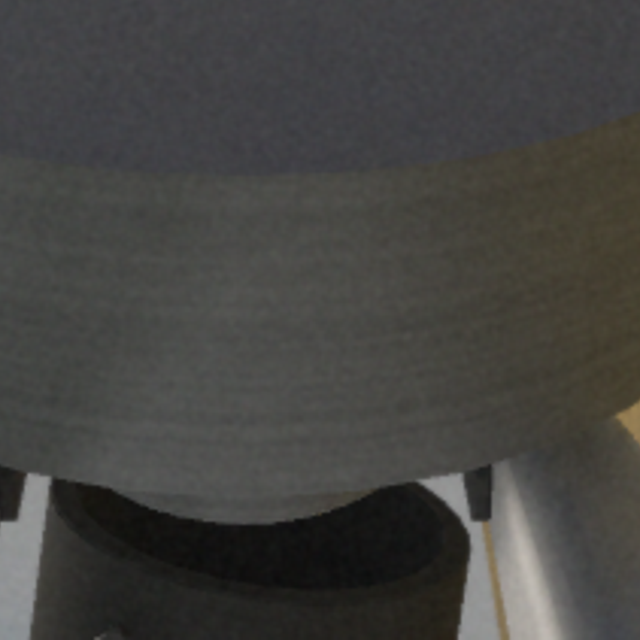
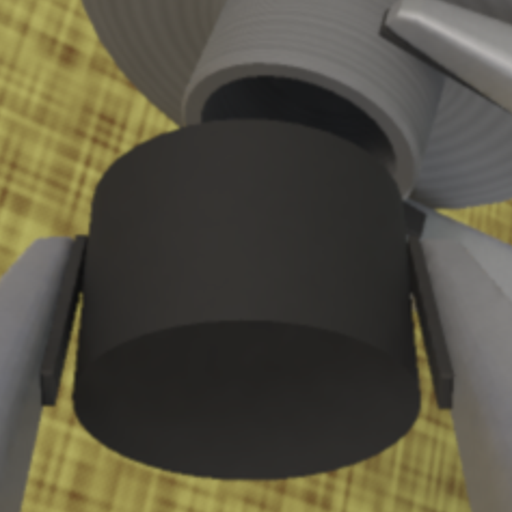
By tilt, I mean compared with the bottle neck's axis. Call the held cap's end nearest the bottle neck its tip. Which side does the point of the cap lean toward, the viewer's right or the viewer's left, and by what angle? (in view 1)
The viewer's right, 8°

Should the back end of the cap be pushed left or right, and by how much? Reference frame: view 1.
Right, 8°

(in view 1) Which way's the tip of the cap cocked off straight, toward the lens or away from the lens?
Away

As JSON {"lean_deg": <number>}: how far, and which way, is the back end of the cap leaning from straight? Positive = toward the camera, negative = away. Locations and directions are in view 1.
{"lean_deg": 16}

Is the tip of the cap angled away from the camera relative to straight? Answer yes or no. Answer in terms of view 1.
yes

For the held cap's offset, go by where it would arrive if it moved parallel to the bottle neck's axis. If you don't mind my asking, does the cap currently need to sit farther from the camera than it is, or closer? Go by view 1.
closer

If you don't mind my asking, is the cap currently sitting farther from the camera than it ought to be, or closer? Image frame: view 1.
farther

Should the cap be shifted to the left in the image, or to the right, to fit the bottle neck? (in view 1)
It should be shifted to the left.

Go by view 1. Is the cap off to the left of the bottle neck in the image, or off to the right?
It's off to the right.

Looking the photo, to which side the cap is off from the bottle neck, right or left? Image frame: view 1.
Right
